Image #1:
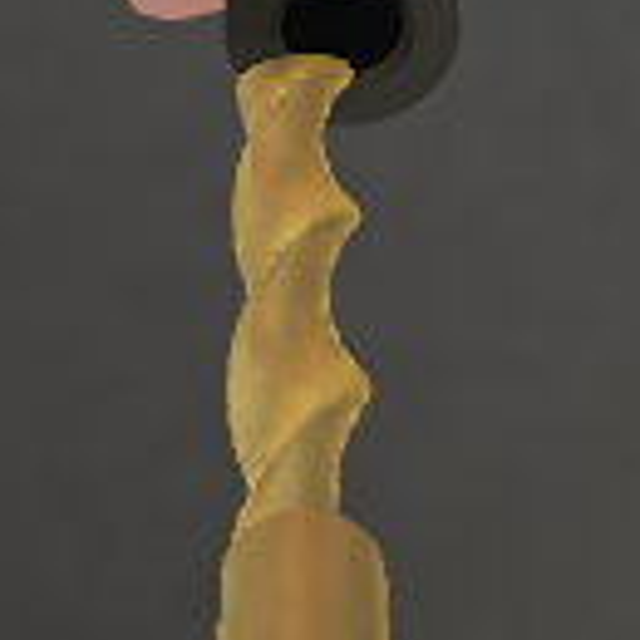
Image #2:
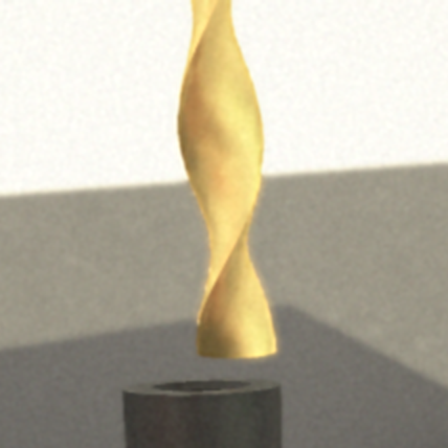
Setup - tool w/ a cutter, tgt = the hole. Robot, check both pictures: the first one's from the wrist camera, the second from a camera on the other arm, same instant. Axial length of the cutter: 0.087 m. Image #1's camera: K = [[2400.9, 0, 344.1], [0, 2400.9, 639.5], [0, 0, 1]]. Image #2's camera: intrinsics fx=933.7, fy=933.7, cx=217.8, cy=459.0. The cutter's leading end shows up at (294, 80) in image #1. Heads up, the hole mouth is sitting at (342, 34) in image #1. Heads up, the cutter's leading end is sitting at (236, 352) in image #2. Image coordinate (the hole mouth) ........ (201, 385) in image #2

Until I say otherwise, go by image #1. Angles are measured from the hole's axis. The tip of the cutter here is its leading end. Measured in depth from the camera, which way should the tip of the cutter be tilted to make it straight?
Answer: Toward the camera
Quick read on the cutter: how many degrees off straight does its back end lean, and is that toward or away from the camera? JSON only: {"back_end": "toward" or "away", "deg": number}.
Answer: {"back_end": "toward", "deg": 14}
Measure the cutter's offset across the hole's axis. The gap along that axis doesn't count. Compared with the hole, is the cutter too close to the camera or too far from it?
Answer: Too far
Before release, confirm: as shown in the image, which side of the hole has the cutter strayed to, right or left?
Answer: Left
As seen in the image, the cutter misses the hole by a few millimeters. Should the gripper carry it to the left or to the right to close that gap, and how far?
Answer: To the right, 2.9 mm
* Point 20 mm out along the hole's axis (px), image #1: (355, 272)
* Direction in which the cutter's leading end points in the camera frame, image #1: [-0.02, -0.62, 0.79]
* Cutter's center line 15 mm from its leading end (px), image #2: (223, 172)
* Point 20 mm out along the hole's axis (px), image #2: (193, 142)
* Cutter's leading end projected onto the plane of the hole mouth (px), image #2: (237, 384)
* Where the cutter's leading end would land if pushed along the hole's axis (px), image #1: (293, 50)
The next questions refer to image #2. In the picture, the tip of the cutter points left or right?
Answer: right
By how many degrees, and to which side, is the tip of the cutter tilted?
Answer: 3° to the right
